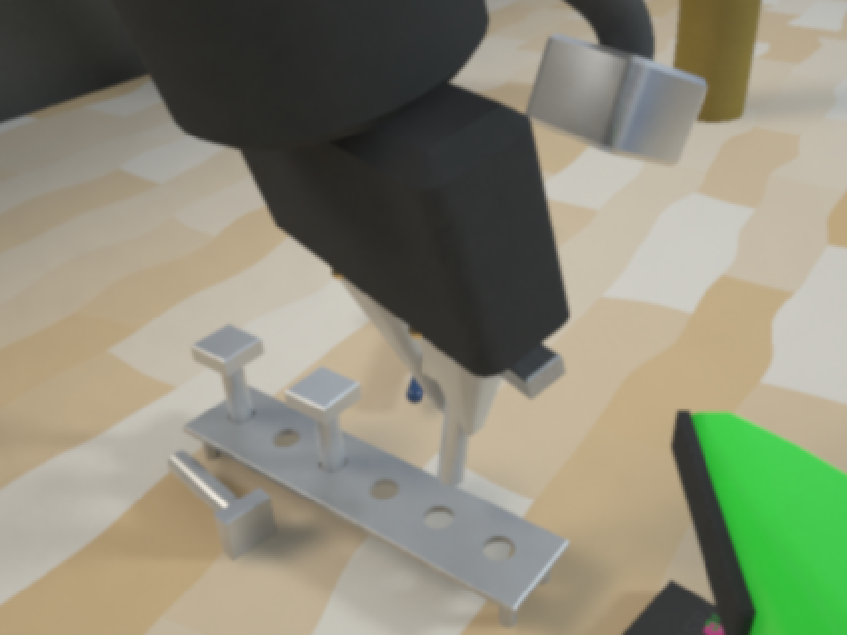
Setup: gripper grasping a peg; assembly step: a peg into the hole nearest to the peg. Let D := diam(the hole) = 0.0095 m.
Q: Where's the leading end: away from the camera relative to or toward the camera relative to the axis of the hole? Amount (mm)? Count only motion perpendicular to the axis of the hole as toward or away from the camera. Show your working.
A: Leading end at (450, 478), hole at (439, 517)
Gap along the axis ≈ 13.6 mm
Pushed straight in, it lands at (451, 510)
Its miss has a component of 5.8 px away from the camera
Scale that way ≈ 2.36 px/mm
Offset = 5.8 / 2.36 = 2.5 mm
=> 2.5 mm away

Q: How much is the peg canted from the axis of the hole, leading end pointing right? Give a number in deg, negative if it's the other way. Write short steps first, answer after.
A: Leading end at (450, 478)
20 mm back along its center line: (456, 427)
If it were straight, that would be at (448, 426)
The difference has a component of 8.0 px right
At about 3.51 px/mm, that's 8.0 / 3.51 = 2.3 mm
Its back end leans asin(2.3 / 20) = 7° that way, so its leading end points left
=> -7

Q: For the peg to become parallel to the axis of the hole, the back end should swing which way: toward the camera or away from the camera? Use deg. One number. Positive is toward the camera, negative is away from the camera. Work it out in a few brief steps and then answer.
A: Leading end at (450, 478)
20 mm back along its center line: (456, 427)
If it were straight, that would be at (448, 426)
The difference has a component of 1.2 px toward the camera
At about 2.24 px/mm, that's 1.2 / 2.24 = 0.5 mm
Its back end leans asin(0.5 / 20) = 1° that way, so its leading end points away from the camera
=> -1
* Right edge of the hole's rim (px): (454, 516)
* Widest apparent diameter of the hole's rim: 31 px
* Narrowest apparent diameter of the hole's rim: 22 px
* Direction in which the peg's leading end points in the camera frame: [-0.11, 0.81, 0.57]
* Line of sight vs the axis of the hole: 44 degrees
